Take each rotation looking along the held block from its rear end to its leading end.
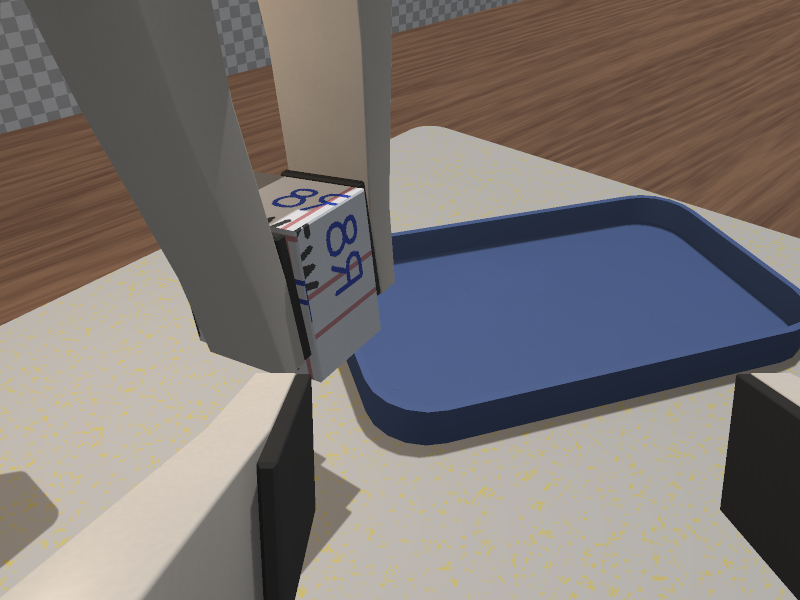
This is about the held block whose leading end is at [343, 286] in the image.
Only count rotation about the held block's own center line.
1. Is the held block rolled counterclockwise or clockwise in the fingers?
counterclockwise
